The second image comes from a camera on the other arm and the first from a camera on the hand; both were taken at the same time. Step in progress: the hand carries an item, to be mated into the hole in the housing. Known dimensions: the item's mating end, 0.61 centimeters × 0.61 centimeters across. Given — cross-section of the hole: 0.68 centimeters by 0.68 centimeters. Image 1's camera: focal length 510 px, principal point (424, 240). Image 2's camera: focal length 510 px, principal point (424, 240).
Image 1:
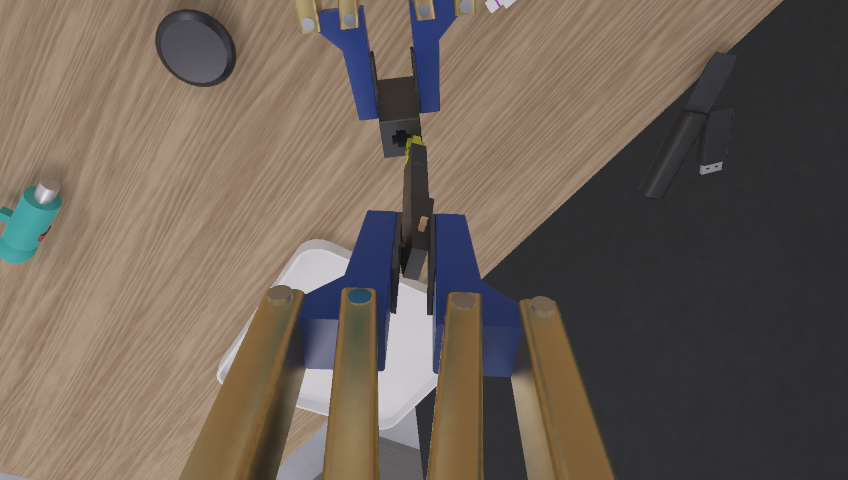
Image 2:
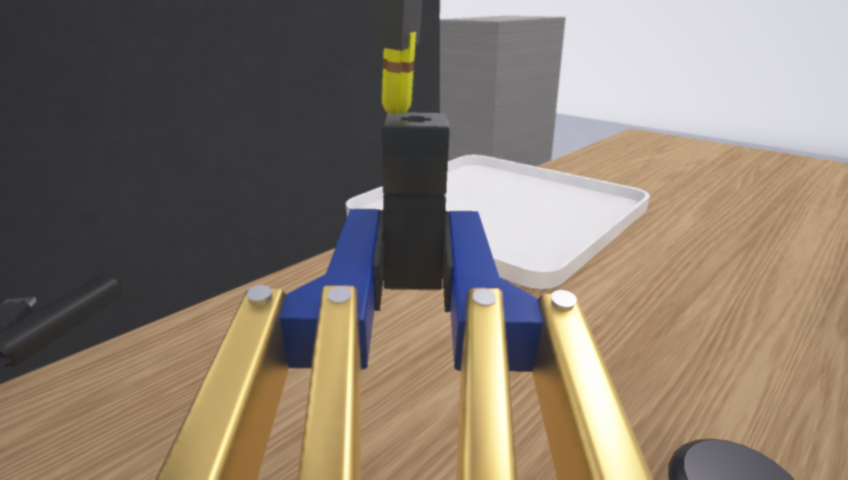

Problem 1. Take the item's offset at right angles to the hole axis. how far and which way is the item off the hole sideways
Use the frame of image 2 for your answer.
5 mm left
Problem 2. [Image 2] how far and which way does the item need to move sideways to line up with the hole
5 mm right
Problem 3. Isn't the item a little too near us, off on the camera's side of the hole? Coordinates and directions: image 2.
No
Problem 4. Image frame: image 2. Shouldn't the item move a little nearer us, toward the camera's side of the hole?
Yes
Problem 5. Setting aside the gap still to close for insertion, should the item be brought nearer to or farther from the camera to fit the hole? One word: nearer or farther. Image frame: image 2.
nearer
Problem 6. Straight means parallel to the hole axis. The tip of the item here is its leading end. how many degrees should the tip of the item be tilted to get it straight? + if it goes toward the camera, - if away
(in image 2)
+6°
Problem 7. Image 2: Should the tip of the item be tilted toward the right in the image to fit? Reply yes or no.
yes
